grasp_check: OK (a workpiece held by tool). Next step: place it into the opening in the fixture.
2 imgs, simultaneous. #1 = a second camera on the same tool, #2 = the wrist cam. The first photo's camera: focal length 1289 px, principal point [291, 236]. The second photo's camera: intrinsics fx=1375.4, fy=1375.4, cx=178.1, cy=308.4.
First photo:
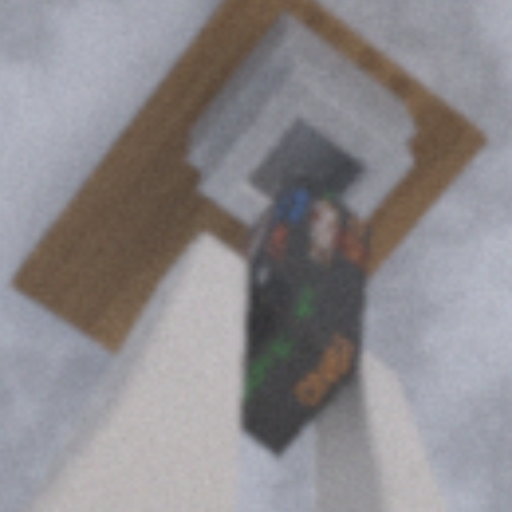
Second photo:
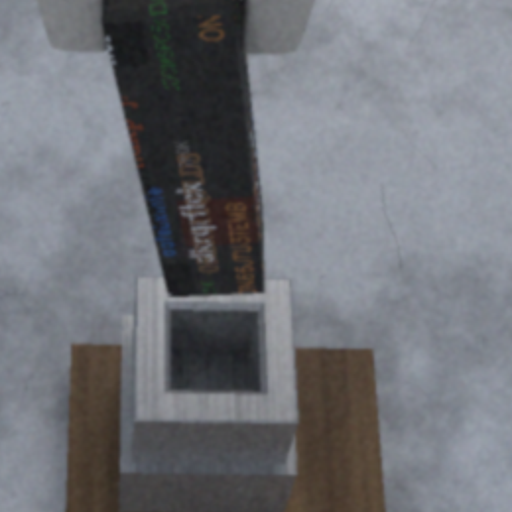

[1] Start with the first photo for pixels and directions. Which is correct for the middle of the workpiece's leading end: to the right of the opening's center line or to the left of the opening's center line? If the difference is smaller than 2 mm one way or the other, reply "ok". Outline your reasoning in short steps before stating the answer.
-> Tip at [307, 230], opening at [306, 177]
Gap along the axis ≈ 30.3 mm
Pushed straight in, it lands at [299, 169]
Its miss has a component of 6.3 px left
Scale that way ≈ 5.64 px/mm
Offset = 6.3 / 5.64 = 1.1 mm
So: ok
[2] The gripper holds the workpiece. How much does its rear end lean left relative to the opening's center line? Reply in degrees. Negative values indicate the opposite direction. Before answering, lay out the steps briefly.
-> Tip at [307, 230]
50 mm back along its center line: [278, 334]
If it were straight, that would be at [326, 378]
The difference has a component of 41.5 px left
At about 8.44 px/mm, that's 41.5 / 8.44 = 4.9 mm
Its rear end leans asin(4.9 / 50) = 6° that way, so its tip points right
So: 6
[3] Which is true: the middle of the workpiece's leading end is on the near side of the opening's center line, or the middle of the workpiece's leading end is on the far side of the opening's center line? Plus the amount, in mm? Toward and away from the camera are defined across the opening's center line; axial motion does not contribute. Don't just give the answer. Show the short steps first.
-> The first photo: tip at [307, 230], opening at [306, 177]
The second photo: tip at [216, 256], opening at [215, 347]
Let g be the gap along the axis, d the offset away from the first photo's camera, and s the offset to the right in the first photo
s ≈ -1.1 mm
In the first photo it looks 8.1 mm out along the axis: 0.32 g + 0.95 d + 0.01 s = 8.1
In the second photo it looks 13.4 mm out along the axis: 0.44 g - 0.51 d + 0.74 s = 13.4
Solving: g = 30.4 mm, d = -1.7 mm
So: 1.7 mm to the near side
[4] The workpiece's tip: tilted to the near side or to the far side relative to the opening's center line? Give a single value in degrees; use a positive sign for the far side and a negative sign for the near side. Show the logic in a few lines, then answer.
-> If it were straight, the workpiece would be seen about 21° from end-on
It's seen about 15° from end-on
Its rear end leans 21 - 15 = 6° to the near side, so its tip points to the far side
So: 6
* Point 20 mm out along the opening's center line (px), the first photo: [312, 215]
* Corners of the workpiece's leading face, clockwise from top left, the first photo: [301, 175], [363, 225], [312, 283], [251, 234]
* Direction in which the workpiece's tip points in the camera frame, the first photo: [0.08, -0.25, 0.96]
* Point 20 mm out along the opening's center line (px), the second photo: [224, 291]
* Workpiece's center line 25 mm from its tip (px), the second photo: [200, 162]
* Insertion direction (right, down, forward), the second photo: [-0.05, 0.46, 0.89]
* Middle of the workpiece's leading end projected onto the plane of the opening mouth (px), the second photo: [203, 345]
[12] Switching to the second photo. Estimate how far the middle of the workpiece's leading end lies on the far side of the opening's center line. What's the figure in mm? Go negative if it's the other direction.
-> 0.0
